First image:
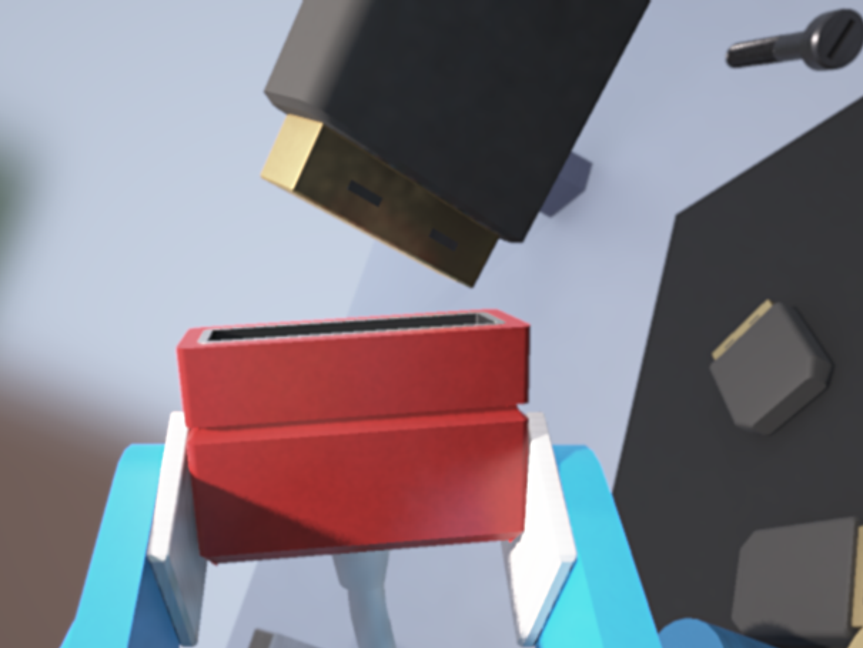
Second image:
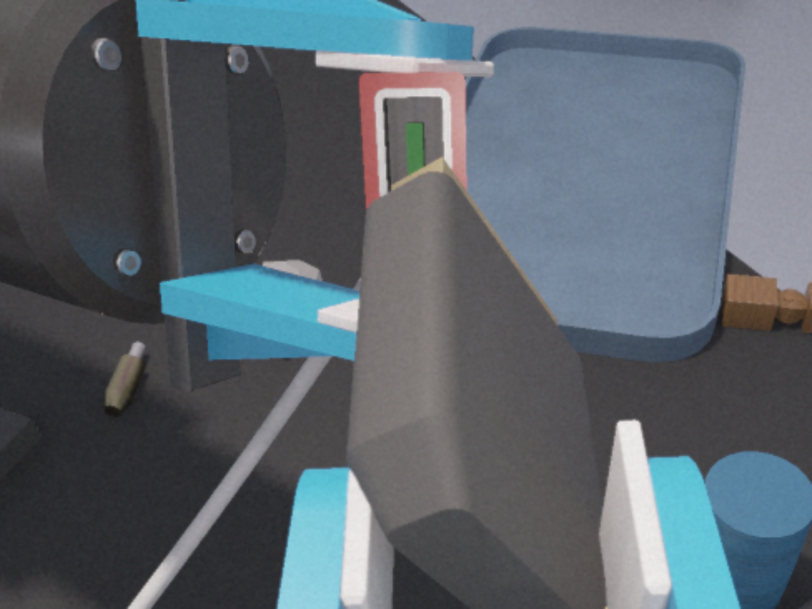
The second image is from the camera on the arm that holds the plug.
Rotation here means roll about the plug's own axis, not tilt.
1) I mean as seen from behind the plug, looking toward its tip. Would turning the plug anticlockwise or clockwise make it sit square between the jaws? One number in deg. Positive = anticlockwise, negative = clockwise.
-30

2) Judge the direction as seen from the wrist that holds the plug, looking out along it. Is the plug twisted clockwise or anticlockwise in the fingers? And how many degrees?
anticlockwise, 30°

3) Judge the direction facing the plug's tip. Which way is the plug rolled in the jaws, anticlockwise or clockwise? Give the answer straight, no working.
clockwise

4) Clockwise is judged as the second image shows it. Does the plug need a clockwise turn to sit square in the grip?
yes
